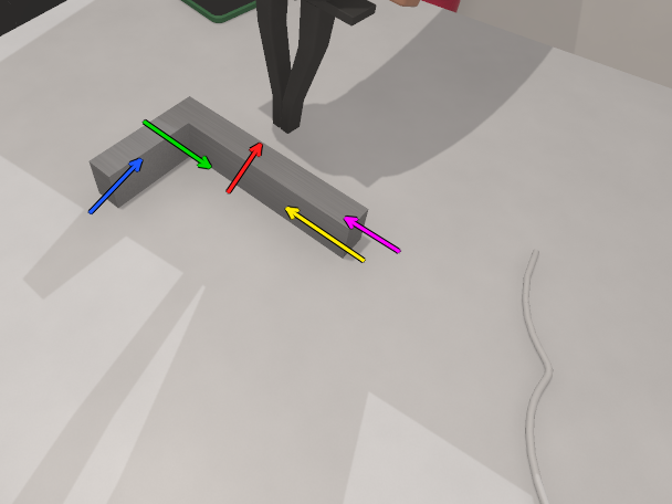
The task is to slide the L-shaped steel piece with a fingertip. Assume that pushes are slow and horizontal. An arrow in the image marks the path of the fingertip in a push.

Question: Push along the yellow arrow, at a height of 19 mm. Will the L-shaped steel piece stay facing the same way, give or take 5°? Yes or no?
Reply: Yes
